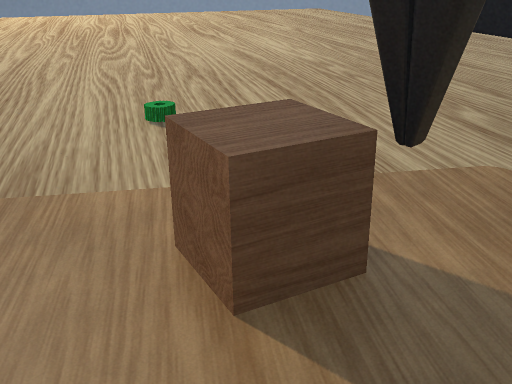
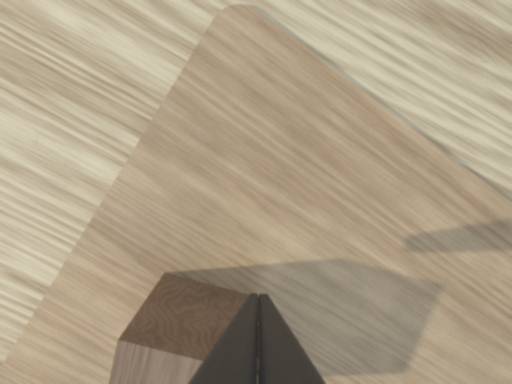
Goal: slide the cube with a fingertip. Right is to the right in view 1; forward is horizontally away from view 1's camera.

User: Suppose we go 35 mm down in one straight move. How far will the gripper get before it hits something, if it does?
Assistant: All the way
